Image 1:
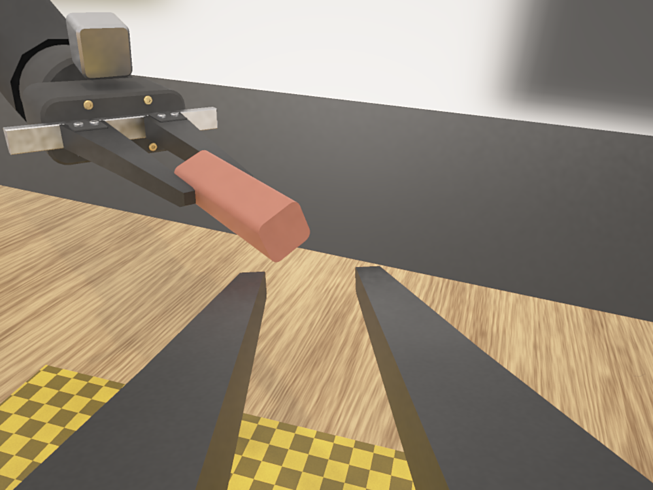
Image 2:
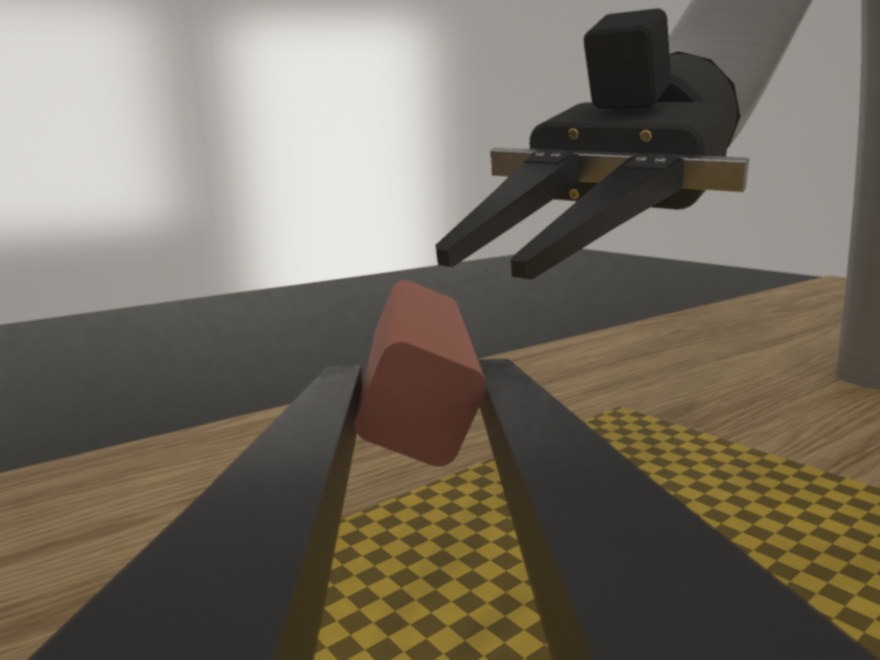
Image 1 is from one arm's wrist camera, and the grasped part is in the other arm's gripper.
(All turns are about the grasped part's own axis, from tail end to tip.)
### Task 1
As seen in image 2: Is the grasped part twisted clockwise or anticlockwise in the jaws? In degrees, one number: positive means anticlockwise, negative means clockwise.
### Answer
-25.1

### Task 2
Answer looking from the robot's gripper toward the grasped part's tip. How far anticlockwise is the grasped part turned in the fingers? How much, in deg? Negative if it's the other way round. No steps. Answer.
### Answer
-25.1

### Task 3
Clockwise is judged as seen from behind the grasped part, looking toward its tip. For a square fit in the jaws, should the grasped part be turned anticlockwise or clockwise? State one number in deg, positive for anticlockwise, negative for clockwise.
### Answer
+25.1

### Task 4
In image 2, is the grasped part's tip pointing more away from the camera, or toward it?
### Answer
away

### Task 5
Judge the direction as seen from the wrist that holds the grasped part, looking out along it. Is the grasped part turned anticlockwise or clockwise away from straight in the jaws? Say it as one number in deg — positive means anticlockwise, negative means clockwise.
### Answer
-25.1
